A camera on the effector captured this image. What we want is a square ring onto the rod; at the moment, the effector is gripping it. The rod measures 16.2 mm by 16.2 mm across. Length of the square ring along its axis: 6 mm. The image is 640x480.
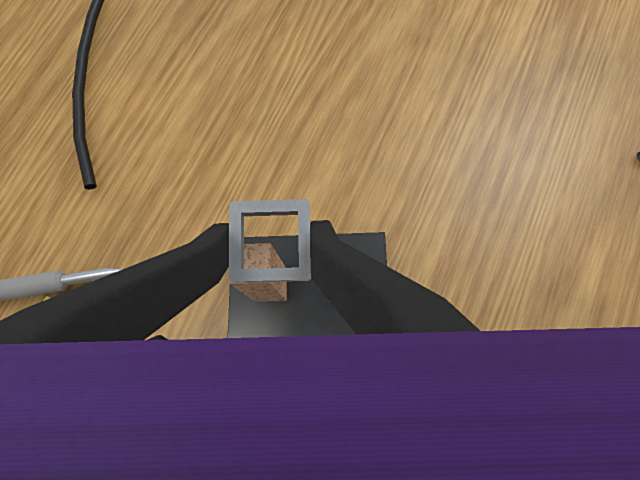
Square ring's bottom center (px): (271, 242)
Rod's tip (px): (249, 262)
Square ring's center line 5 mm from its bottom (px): (270, 240)
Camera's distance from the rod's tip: 17.9 cm
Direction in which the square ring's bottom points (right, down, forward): [0.01, 0.17, 0.99]
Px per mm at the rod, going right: 2.5
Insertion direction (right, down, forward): [0.08, 0.29, 0.95]
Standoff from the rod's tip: 10 mm
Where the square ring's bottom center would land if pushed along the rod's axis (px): (276, 249)
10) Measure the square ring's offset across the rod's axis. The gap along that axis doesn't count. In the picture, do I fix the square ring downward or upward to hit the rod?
Fix it downward in the picture.
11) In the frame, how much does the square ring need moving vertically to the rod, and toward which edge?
5 mm, toward the bottom edge
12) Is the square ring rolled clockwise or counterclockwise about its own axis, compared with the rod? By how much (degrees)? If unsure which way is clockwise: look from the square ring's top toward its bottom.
Counterclockwise, 1°
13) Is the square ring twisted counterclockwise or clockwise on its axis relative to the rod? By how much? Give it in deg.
Counterclockwise, 1°
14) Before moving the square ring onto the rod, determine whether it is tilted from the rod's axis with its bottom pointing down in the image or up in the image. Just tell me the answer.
Up
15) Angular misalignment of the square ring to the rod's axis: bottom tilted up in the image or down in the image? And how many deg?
Up, 7°
